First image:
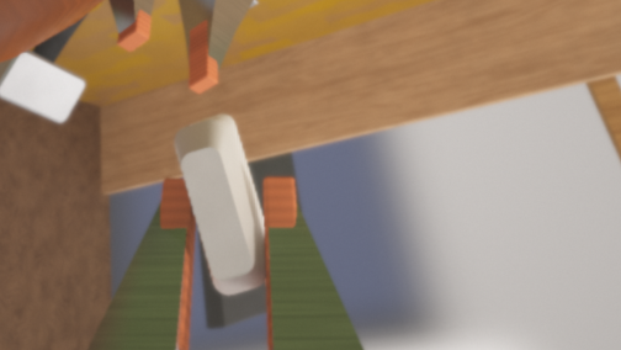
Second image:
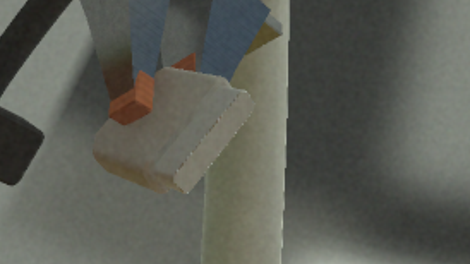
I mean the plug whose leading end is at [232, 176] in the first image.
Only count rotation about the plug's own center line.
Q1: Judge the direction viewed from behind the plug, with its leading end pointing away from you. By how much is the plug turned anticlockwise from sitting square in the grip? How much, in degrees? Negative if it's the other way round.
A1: +16
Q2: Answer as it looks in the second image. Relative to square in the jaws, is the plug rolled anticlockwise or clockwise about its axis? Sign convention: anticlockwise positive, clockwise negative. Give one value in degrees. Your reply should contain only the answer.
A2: -16
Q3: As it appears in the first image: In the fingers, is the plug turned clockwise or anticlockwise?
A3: anticlockwise
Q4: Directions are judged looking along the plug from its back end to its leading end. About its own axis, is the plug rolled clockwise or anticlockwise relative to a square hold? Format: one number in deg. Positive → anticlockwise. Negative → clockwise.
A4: +16
